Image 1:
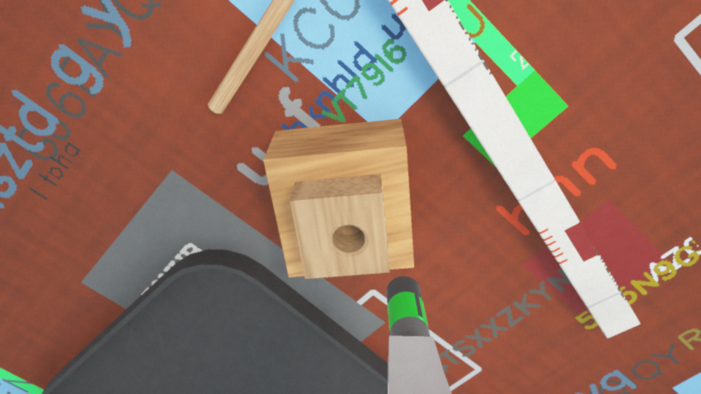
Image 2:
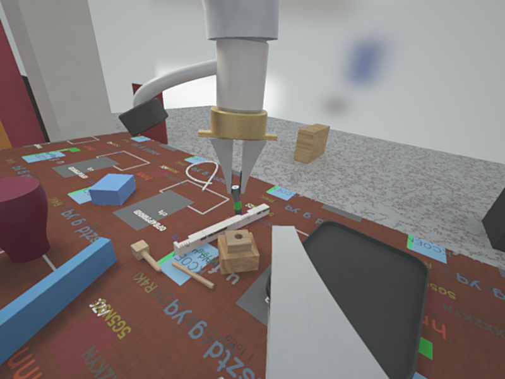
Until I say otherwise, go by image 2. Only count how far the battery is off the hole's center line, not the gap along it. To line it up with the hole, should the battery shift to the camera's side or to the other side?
the camera's side
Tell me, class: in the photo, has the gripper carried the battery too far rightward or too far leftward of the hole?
It has carried it too far leftward.
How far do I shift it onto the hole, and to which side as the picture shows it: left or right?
2 mm to the right
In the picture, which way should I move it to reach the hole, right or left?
right
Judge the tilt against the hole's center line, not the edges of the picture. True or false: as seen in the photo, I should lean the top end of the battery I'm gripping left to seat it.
False
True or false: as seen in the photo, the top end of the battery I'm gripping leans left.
True
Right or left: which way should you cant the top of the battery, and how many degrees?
Right, 8.9 degrees
